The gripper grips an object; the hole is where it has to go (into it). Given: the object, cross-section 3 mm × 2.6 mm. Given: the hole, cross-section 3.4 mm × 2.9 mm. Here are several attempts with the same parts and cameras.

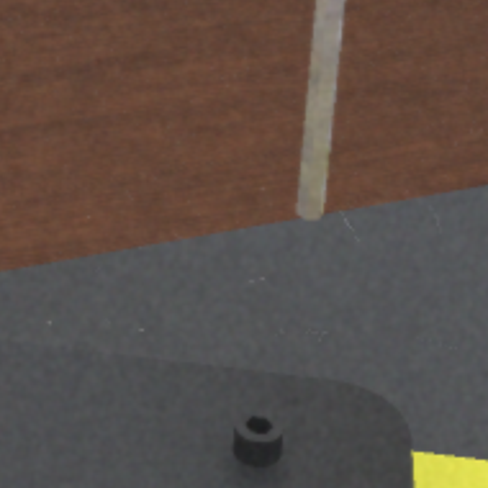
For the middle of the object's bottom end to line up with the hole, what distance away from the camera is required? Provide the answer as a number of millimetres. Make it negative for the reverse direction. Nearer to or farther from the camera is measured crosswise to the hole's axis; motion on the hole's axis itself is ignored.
0.1

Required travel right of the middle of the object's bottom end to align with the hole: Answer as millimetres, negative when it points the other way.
-3.5
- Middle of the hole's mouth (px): [259, 425]

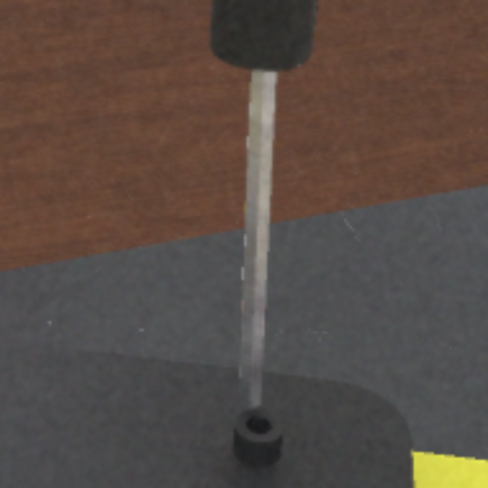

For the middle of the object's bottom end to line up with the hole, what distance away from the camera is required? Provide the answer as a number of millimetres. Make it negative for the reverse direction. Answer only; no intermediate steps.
-3.2

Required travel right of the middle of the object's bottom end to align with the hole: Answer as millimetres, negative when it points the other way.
1.4

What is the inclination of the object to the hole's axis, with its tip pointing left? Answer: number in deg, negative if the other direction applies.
-2
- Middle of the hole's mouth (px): [259, 425]

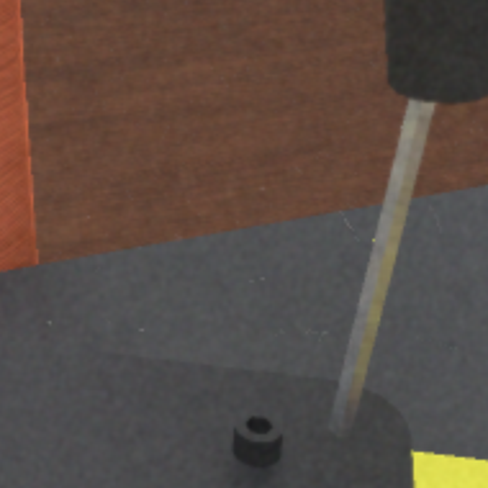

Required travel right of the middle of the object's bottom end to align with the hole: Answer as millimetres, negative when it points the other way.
-9.3

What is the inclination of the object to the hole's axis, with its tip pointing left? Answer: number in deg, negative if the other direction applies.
6
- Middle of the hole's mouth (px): [259, 425]

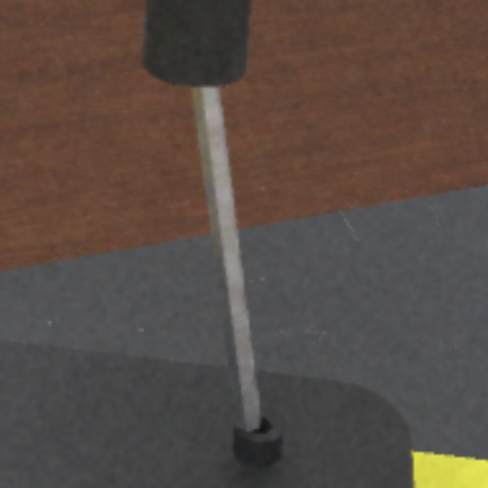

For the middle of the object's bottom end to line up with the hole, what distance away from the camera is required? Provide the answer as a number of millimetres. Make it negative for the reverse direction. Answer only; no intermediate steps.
0.4

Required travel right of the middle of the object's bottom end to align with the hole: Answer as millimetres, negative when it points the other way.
1.2

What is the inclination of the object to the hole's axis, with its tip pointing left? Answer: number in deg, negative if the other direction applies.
-10
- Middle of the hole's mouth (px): [259, 425]

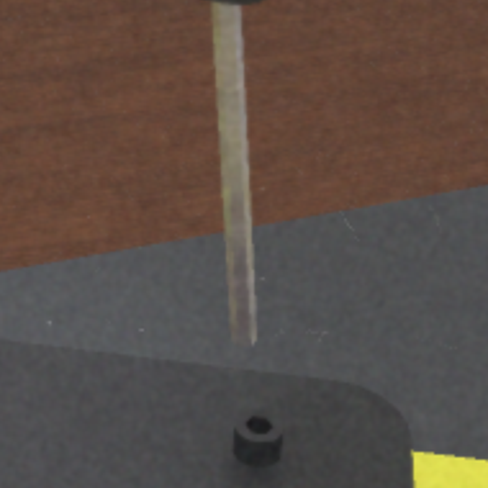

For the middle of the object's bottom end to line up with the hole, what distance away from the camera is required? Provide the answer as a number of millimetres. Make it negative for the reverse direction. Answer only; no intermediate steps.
-3.2

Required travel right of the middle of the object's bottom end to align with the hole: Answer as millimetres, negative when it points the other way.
2.5

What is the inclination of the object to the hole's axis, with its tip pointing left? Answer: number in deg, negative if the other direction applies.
-6
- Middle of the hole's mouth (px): [259, 425]

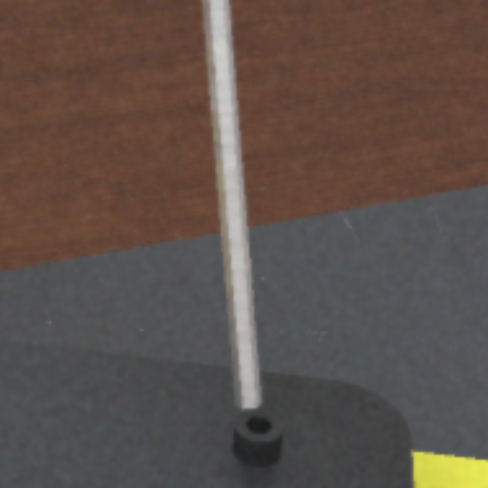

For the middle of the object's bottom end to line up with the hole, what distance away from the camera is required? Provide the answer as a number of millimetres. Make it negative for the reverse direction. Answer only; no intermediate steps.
0.9

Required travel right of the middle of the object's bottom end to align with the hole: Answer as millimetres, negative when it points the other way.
1.4

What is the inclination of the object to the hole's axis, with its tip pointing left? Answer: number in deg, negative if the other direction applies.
-9
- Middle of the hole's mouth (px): [259, 425]

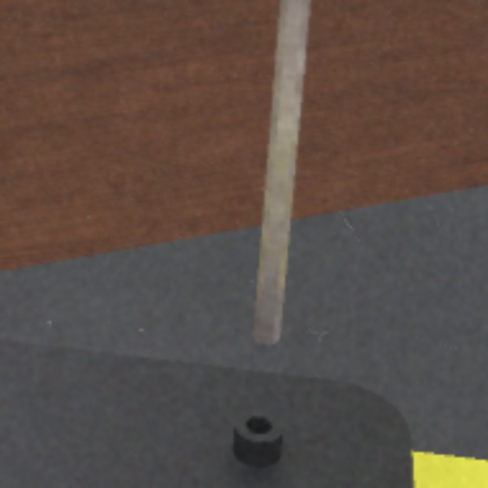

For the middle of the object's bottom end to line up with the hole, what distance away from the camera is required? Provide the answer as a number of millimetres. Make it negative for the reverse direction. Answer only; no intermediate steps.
0.0

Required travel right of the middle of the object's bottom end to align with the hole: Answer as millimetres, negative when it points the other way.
0.0

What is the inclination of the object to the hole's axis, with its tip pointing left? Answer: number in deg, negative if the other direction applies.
0
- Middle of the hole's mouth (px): [259, 425]

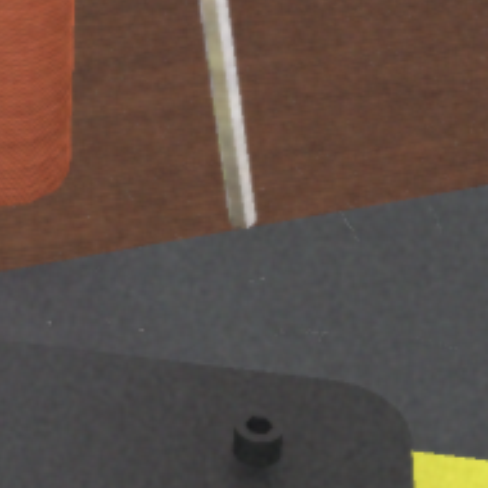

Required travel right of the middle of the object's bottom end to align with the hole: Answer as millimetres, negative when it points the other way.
3.7

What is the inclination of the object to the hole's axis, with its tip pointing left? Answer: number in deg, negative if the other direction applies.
-10
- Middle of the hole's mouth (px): [259, 425]
